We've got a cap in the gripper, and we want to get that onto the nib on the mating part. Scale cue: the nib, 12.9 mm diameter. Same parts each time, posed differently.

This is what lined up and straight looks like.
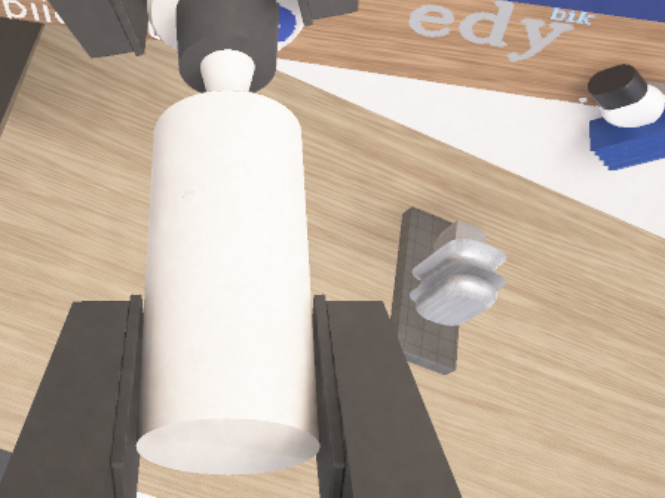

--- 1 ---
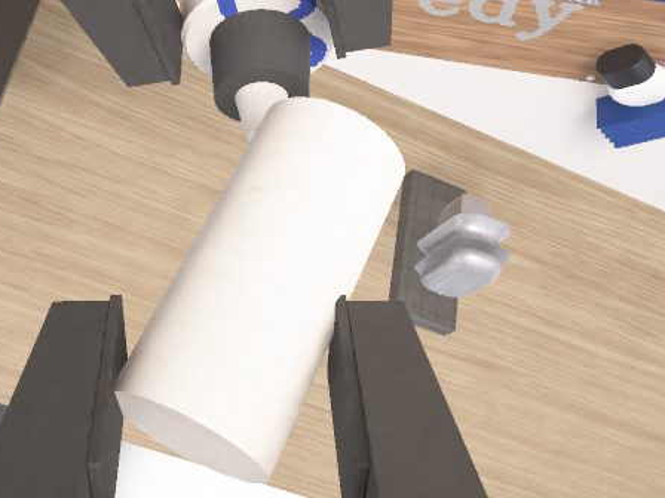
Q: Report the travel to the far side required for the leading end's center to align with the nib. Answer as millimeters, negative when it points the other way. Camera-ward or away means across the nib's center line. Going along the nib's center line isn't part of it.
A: 5.6

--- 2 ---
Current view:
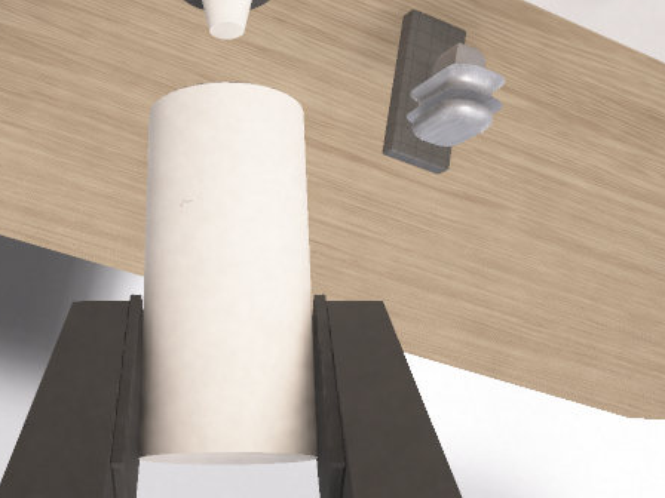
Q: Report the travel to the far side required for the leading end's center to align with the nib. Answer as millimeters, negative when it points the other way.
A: 0.1

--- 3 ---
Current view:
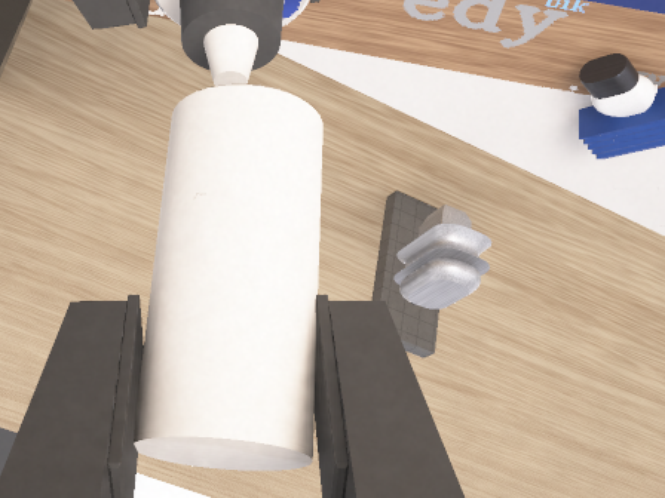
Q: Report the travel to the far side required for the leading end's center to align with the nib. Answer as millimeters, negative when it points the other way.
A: 0.2

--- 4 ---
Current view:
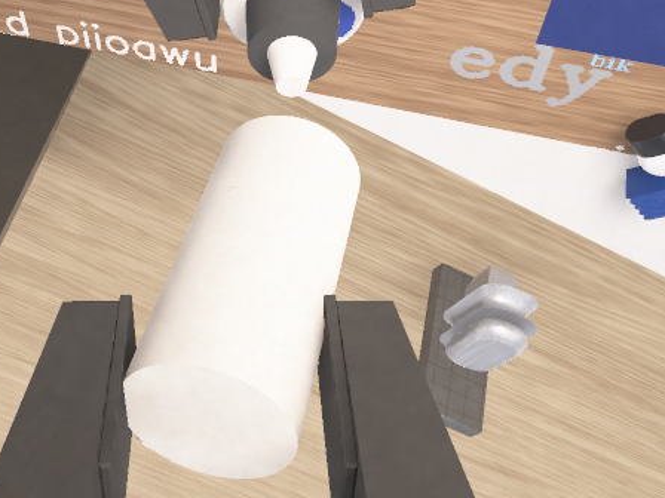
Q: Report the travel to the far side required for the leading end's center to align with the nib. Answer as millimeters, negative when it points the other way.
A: 0.1

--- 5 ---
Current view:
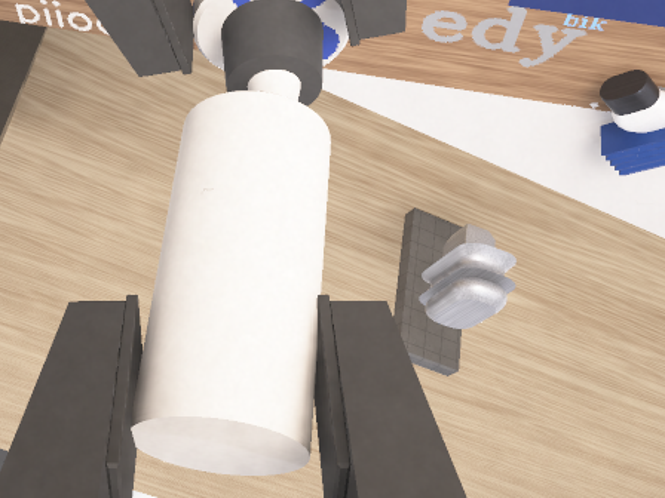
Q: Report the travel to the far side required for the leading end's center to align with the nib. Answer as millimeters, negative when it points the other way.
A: 2.9

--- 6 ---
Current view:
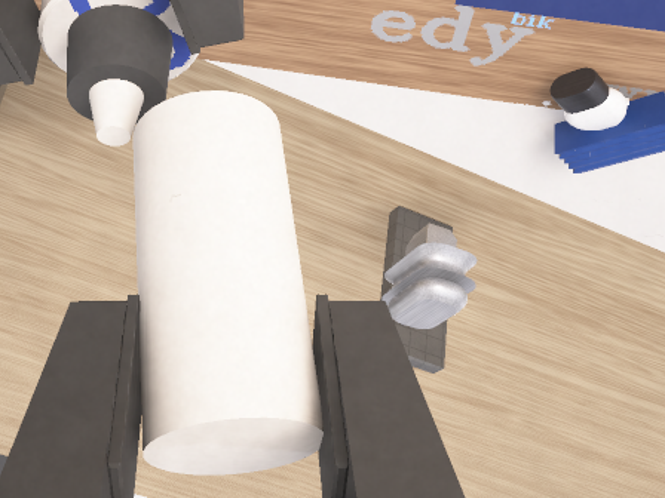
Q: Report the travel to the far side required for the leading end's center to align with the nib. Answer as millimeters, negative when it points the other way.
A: 1.9
